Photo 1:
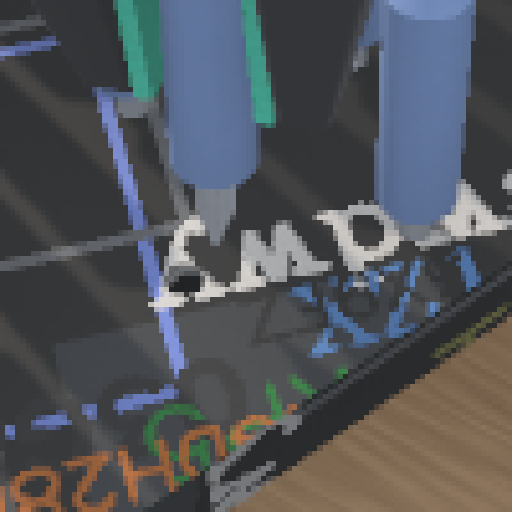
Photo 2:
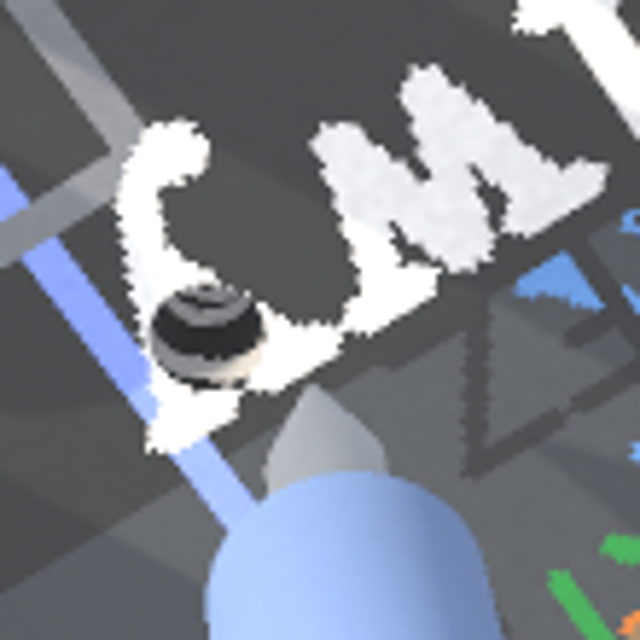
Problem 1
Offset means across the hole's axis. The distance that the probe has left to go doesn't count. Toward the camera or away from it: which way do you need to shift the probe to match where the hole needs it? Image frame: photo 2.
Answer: Away

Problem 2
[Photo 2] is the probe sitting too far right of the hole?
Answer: yes

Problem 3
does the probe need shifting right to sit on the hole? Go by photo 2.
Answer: no

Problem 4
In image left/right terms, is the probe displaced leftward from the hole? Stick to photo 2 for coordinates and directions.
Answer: No

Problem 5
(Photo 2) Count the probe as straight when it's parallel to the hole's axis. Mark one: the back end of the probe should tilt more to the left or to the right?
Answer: left

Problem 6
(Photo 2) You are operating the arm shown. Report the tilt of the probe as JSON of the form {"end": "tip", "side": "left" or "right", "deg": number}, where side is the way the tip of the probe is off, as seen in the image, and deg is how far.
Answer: {"end": "tip", "side": "left", "deg": 3}

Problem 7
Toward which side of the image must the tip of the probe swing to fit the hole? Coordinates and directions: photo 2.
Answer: Right
